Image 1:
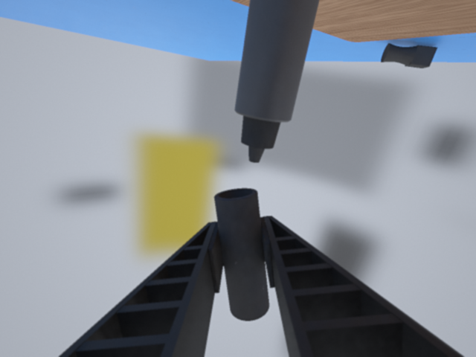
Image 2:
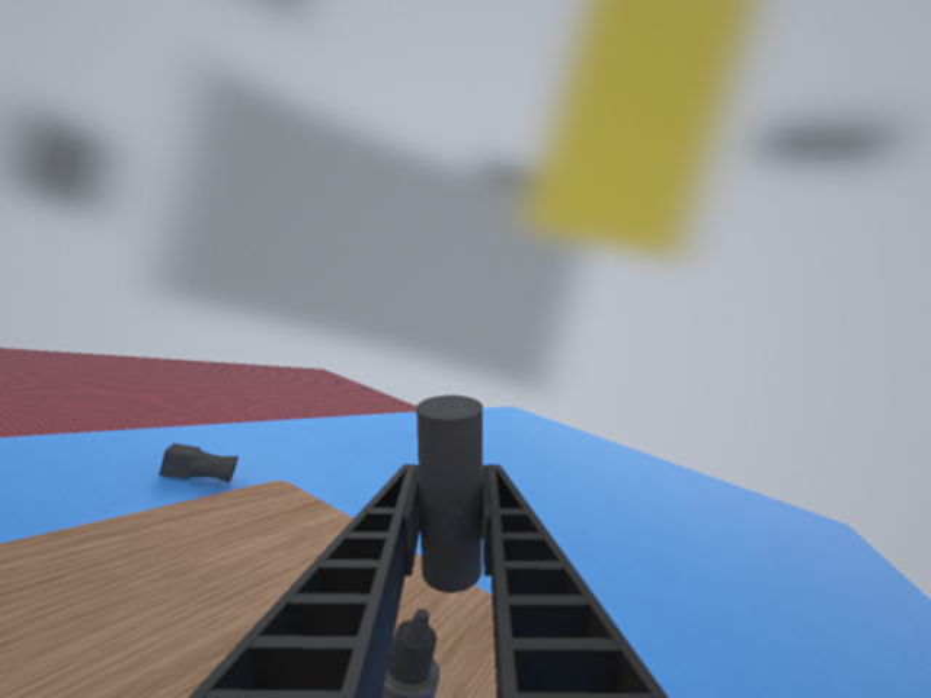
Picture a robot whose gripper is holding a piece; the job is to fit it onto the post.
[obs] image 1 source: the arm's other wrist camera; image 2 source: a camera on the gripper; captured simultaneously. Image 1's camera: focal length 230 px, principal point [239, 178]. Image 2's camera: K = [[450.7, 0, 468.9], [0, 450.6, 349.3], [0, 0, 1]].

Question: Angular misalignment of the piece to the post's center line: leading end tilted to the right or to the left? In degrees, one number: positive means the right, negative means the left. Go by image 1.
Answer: -16
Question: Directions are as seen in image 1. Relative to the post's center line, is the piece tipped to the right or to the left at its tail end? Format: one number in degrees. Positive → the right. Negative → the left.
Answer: 16
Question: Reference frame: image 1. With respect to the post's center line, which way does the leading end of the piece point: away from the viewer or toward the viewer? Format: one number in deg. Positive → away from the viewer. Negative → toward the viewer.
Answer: 11
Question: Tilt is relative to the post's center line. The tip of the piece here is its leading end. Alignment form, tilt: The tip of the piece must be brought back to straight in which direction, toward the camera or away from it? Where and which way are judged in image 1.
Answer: The tip must be brought back 11° toward the camera.
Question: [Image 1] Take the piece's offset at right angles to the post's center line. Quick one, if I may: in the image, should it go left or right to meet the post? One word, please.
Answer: right
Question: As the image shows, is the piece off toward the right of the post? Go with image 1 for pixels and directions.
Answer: No
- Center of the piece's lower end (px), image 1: [235, 193]
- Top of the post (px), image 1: [254, 161]
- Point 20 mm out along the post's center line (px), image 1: [244, 210]
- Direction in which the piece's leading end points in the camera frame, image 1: [-0.12, -0.98, -0.19]
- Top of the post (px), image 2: [422, 613]
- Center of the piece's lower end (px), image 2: [451, 570]
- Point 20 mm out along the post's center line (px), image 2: [442, 543]
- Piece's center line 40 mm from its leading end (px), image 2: [450, 433]
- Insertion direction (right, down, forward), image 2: [-0.27, 0.96, 0.04]
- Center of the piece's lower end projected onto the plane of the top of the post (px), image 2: [438, 617]
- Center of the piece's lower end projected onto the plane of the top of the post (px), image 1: [241, 159]
